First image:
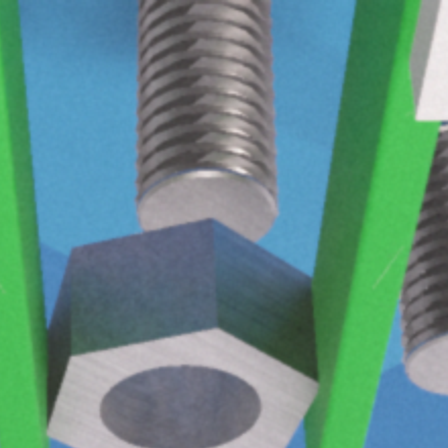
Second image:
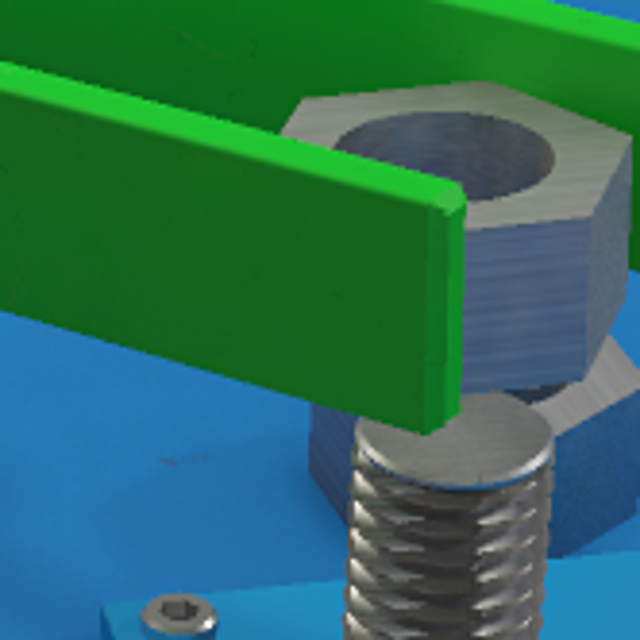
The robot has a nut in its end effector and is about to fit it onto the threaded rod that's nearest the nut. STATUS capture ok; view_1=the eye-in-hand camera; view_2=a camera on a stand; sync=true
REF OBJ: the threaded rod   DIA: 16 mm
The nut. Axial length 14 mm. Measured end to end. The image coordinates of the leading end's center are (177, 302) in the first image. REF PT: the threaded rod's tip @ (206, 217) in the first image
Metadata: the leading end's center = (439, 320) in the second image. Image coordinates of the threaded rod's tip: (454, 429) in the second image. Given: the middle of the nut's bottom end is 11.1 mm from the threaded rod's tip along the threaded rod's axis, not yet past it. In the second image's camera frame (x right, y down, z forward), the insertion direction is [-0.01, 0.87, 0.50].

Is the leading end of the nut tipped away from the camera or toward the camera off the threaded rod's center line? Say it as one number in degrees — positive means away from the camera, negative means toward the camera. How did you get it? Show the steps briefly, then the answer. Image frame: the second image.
If it were straight, the nut would be seen about 61° from end-on
It's seen about 64° from end-on
Its tail end leans 64 - 61 = 3° away from the camera, so its leading end points toward the camera
So: -3
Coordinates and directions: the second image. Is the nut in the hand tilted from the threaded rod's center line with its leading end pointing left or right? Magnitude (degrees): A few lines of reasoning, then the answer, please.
Leading end at (439, 320)
10 mm back along its center line: (442, 200)
If it were straight, that would be at (447, 203)
The difference has a component of 5.1 px left
At about 13.4 px/mm, that's 5.1 / 13.4 = 0.4 mm
Its tail end leans asin(0.4 / 10) = 2° that way, so its leading end points right
So: Right, 2 degrees
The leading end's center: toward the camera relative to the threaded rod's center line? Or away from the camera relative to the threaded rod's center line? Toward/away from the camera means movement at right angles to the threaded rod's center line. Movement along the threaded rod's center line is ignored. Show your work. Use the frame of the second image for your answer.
The second image: leading end at (439, 320), threaded rod at (454, 429)
The first image: leading end at (177, 302), threaded rod at (206, 217)
Let g be the gap along the axis, d the offset away from the second image's camera, and s the offset to the right in the second image
s ≈ -1.7 mm
In the second image it looks 8.2 mm out along the axis: 0.87 g + 0.5 d = 8.2
In the first image it looks -3.3 mm across the axis (right is positive): 0.89 d + 0.45 s = -3.3
Solving: g = 11.1 mm, d = -2.8 mm
So: Toward
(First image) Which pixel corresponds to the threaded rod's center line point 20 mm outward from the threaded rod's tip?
(208, 375)
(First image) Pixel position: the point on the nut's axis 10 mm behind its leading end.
(179, 381)
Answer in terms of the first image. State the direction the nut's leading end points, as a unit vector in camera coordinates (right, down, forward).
[-0.01, -0.89, 0.46]
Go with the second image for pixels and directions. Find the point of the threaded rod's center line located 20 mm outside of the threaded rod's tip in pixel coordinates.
(470, 200)
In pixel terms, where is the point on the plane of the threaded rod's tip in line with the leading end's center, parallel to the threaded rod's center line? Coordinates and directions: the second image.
(431, 446)
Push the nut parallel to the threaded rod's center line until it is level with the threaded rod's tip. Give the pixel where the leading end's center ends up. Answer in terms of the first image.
(176, 217)
